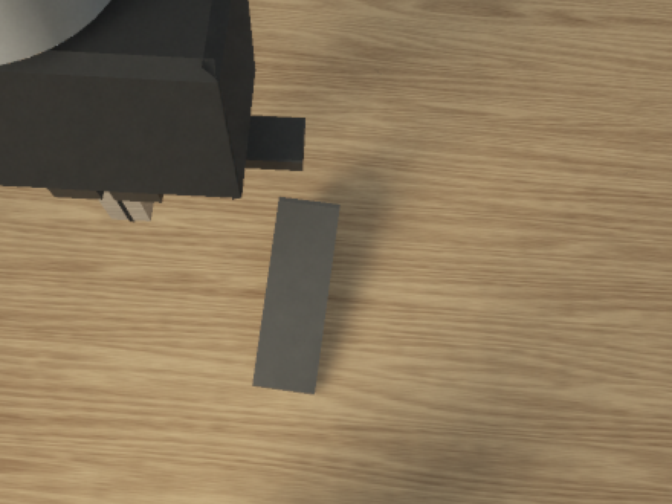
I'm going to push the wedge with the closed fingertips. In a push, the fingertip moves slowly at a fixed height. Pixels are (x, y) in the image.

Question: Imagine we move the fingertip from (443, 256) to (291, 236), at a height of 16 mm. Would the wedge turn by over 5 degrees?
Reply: Yes
